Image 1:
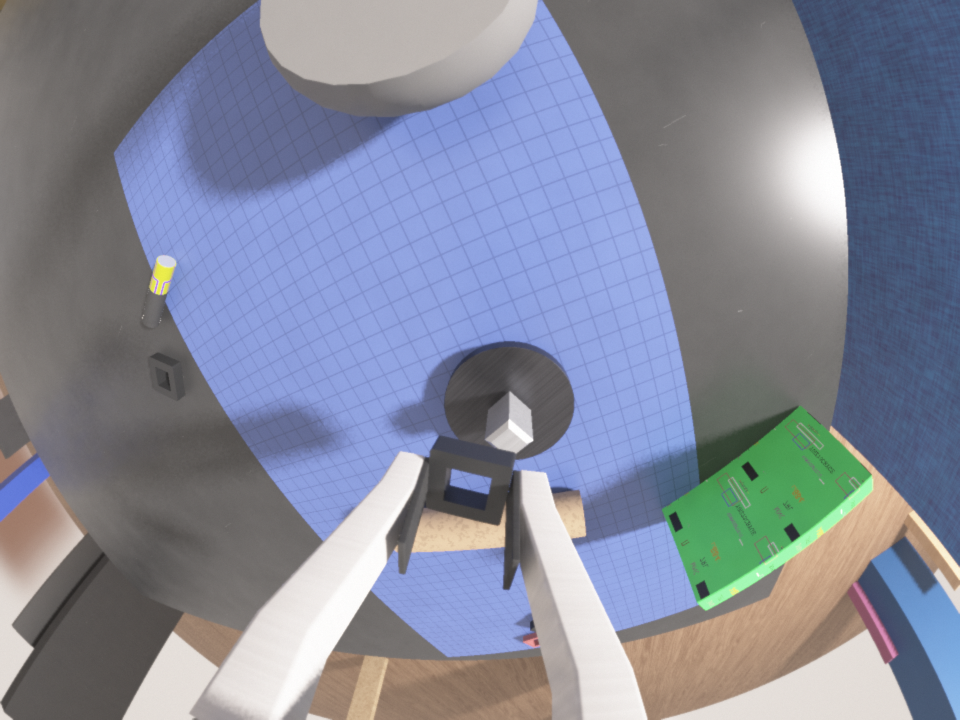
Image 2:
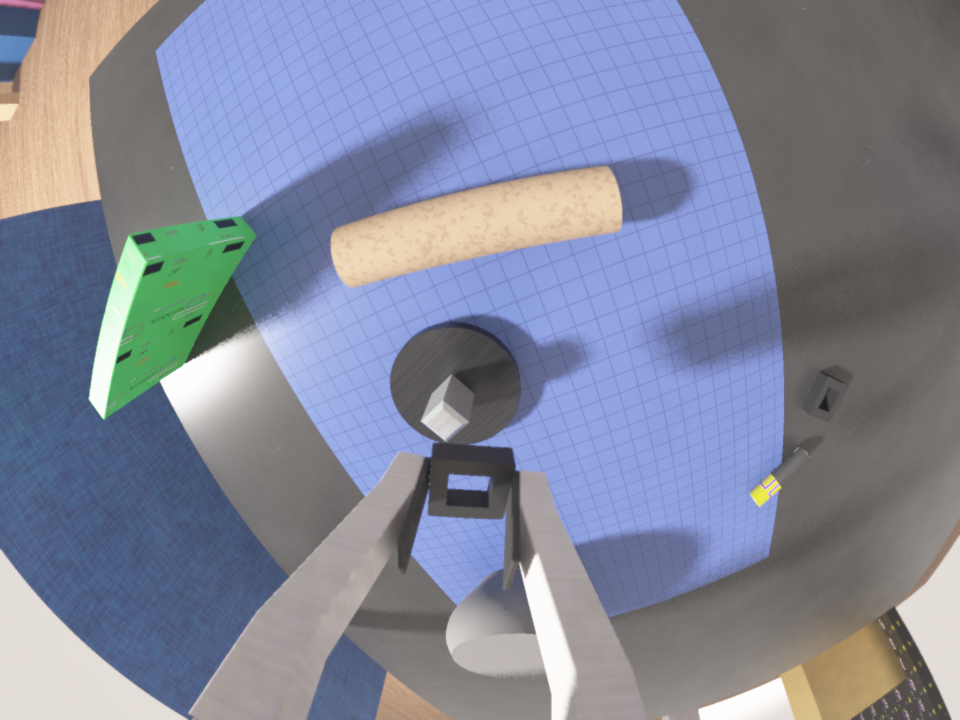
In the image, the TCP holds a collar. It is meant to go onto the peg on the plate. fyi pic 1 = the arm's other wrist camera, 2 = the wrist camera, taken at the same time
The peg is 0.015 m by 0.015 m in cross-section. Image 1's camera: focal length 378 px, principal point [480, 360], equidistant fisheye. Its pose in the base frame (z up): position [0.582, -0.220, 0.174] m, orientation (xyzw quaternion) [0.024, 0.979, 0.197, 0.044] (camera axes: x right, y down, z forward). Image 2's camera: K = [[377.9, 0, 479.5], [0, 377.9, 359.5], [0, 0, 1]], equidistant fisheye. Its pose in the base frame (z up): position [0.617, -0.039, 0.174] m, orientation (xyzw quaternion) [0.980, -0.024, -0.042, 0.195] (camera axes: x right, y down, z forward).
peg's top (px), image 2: [444, 424]
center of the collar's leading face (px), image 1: [472, 474]
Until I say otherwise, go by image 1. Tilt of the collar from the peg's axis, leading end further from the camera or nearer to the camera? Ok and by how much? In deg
further, 2.0°
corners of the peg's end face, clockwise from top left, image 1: [490, 442], [509, 427], [526, 442], [508, 456]
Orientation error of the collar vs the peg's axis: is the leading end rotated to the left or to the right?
right
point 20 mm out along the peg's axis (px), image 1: [508, 472]
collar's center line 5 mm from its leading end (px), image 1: [469, 482]
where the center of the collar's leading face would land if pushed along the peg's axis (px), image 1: [478, 433]
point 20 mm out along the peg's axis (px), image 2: [436, 451]
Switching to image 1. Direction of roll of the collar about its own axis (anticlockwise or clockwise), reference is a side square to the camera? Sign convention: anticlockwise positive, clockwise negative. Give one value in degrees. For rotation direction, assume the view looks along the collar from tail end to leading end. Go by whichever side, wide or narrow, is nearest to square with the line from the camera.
8.9
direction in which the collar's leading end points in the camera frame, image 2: [-0.06, -0.42, 0.91]
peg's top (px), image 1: [508, 442]
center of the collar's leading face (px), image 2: [468, 474]
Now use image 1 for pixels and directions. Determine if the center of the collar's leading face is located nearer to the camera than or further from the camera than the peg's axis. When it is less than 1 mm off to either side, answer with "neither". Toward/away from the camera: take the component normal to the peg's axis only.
nearer
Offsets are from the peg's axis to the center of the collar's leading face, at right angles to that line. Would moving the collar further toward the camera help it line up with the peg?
No
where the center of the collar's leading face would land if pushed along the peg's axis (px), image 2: [475, 433]
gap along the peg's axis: 27.4 mm
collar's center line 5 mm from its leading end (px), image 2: [469, 483]
